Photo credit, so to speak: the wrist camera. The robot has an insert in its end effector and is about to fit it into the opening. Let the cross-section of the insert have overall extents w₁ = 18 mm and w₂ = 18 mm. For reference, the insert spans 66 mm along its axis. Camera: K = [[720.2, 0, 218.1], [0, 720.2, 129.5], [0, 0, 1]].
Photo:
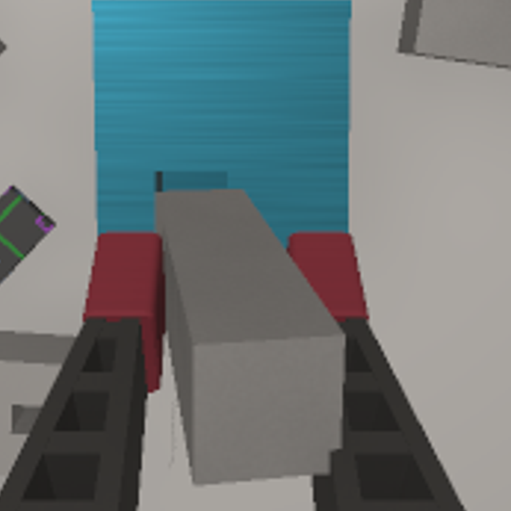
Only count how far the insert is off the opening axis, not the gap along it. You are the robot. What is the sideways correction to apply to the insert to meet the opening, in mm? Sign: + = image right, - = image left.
-3 mm
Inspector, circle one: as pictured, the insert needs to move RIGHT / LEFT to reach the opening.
Left
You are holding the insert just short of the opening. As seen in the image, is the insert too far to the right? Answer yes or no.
Yes
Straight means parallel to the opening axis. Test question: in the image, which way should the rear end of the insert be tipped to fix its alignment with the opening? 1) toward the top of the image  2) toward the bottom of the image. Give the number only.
1
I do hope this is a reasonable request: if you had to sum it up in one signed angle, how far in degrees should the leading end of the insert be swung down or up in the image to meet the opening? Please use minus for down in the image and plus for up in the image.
-5°
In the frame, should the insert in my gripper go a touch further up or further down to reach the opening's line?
down
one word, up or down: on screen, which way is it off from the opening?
up
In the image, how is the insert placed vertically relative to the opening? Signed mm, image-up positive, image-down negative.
+2 mm
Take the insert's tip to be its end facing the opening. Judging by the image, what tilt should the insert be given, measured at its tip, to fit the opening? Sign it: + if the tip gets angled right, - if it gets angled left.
9°
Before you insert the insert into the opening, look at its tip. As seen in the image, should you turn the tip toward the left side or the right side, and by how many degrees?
The right side, 9 degrees
